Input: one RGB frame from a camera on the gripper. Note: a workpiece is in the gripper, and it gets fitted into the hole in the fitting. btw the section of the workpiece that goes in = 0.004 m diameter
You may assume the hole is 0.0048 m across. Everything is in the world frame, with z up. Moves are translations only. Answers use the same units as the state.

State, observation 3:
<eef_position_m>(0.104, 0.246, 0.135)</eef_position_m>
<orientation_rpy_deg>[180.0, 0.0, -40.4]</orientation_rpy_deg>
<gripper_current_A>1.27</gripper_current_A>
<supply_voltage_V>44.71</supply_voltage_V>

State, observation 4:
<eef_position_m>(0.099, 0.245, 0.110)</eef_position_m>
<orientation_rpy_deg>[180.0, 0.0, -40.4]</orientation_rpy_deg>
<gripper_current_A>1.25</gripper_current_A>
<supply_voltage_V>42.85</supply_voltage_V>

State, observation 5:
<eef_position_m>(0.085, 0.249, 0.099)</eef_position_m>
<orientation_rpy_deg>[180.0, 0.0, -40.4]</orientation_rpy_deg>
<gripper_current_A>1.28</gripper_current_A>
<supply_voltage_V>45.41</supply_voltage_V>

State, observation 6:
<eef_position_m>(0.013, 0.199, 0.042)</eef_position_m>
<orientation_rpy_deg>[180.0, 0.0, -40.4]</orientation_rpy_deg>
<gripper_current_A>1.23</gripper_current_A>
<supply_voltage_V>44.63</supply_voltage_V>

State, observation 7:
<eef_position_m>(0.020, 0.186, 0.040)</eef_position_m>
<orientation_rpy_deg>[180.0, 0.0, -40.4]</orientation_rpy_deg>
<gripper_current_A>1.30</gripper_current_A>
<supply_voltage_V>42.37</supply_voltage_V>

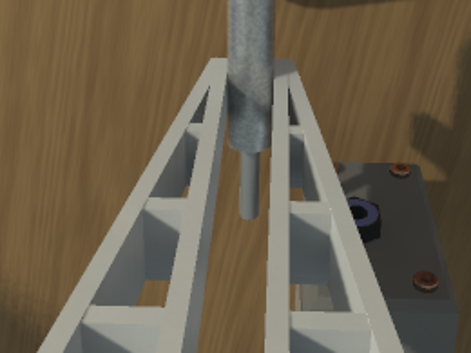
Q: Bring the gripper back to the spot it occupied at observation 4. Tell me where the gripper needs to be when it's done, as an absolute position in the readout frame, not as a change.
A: (0.099, 0.245, 0.110)
